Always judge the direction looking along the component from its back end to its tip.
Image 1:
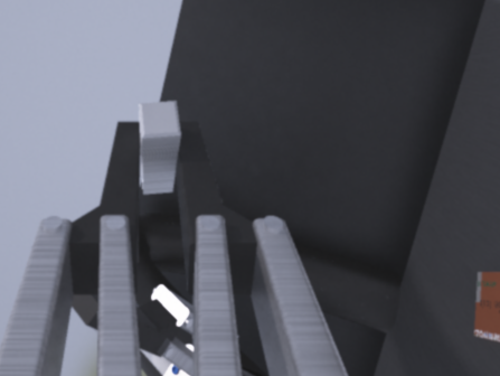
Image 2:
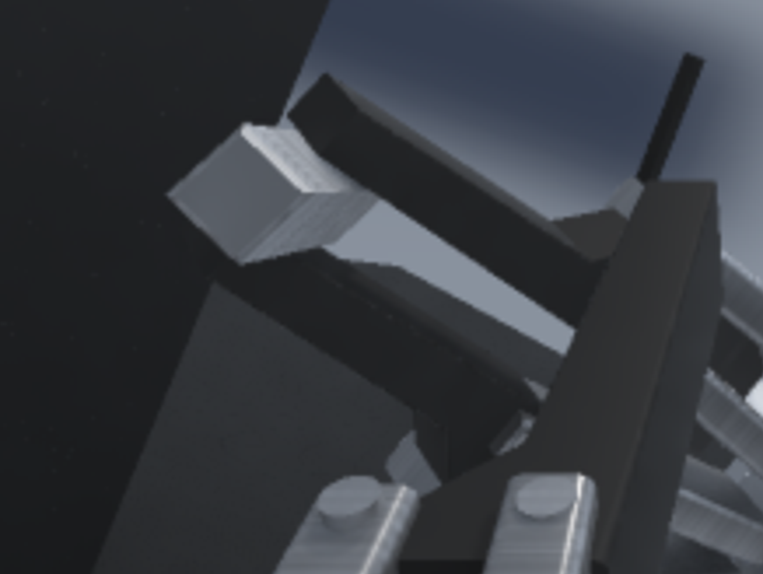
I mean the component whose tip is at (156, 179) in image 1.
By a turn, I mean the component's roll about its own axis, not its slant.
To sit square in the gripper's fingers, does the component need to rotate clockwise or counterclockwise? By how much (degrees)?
Clockwise, 5 degrees
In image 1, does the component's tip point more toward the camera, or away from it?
Away
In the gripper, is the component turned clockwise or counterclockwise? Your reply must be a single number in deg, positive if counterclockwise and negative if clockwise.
5
